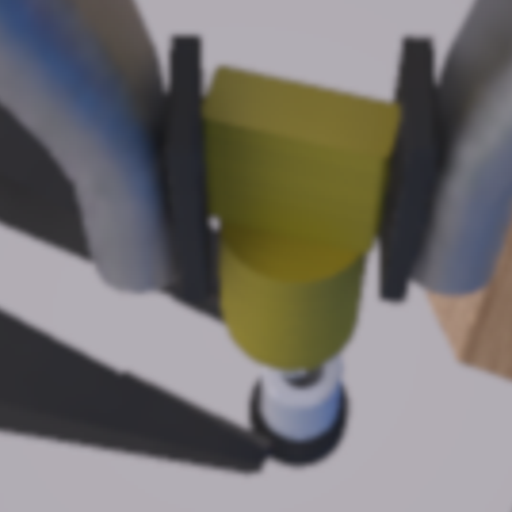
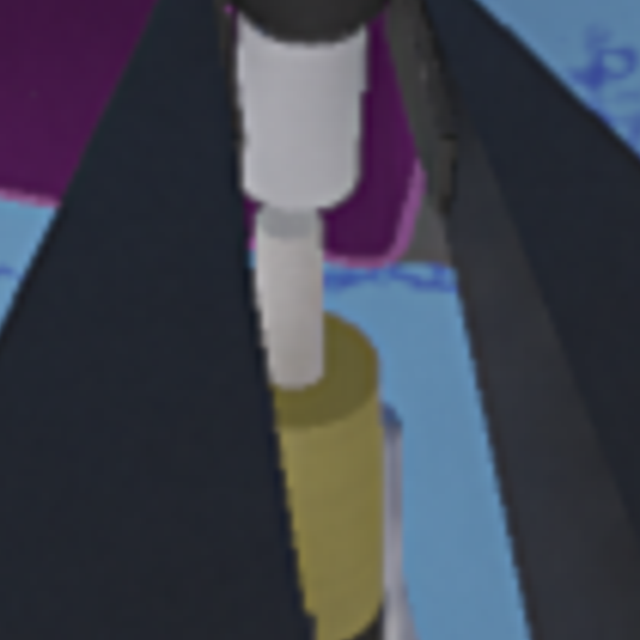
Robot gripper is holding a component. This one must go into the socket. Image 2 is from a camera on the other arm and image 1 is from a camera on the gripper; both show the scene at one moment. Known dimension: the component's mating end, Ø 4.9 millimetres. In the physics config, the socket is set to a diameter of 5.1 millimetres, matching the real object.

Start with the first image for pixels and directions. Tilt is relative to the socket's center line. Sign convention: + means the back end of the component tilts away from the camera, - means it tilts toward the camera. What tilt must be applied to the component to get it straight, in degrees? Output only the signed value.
-4
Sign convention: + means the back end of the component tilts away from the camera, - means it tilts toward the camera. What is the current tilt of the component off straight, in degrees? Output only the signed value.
+4
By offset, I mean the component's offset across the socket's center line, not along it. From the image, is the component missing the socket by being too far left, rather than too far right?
Yes
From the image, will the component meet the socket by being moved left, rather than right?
No
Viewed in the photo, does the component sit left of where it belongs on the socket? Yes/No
Yes
